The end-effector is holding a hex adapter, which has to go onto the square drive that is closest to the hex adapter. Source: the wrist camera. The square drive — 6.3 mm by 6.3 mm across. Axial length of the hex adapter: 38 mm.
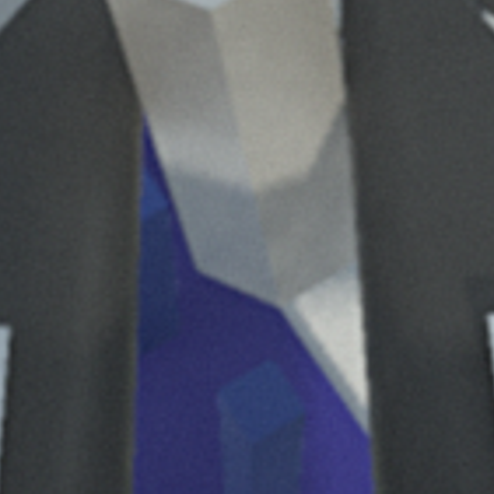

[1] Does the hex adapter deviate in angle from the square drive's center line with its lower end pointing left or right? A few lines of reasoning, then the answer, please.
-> Lower end at [278, 223]
20 mm back along its center line: [248, 82]
If it were straight, that would be at [282, 83]
The difference has a component of 34.2 px left
At about 14.43 px/mm, that's 34.2 / 14.43 = 2.4 mm
Its rear end leans asin(2.4 / 20) = 7° that way, so its lower end points right
Final answer: Right
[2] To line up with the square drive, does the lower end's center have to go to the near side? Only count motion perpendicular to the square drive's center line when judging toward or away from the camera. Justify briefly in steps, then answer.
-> Lower end at [278, 223], square drive at [261, 400]
Gap along the axis ≈ 30.1 mm
Pushed straight on, it lands at [274, 371]
Its miss has a component of 30.0 px to the far side
Scale that way ≈ 9.77 px/mm
Offset = 30.0 / 9.77 = 3.1 mm
Final answer: Yes
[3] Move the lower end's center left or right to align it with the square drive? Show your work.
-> Lower end at [278, 223], square drive at [261, 400]
Gap along the axis ≈ 30.1 mm
Pushed straight on, it lands at [274, 371]
Its miss has a component of 12.3 px right
Scale that way ≈ 10.23 px/mm
Offset = 12.3 / 10.23 = 1.2 mm
Final answer: Left
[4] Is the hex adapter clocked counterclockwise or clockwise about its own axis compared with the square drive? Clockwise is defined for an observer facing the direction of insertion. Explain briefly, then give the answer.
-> Across its lower end, its midline runs from [198, 229] to [359, 216]
Matched to the square drive, that would run from [209, 265] to [345, 182]
So it's rolled about 31° clockwise
Final answer: Clockwise
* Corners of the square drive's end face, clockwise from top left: [216, 390], [271, 358], [307, 410], [251, 444]
